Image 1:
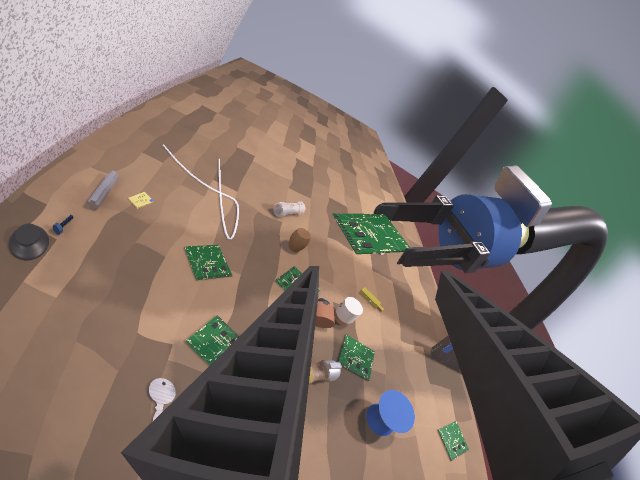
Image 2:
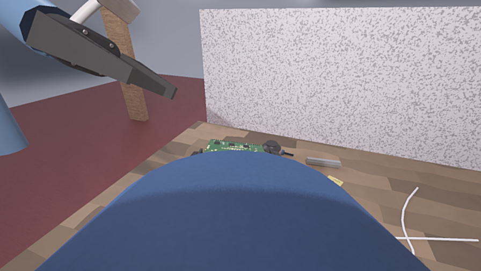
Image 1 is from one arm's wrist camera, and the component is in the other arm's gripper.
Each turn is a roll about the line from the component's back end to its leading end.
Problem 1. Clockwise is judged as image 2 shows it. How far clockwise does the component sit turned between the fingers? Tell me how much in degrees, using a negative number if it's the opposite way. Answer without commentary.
7
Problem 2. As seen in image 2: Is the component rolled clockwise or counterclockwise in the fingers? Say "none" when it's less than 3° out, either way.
Clockwise
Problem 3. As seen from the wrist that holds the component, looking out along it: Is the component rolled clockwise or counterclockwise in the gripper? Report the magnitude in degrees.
Clockwise, 7°
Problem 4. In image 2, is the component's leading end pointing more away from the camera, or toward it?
Away
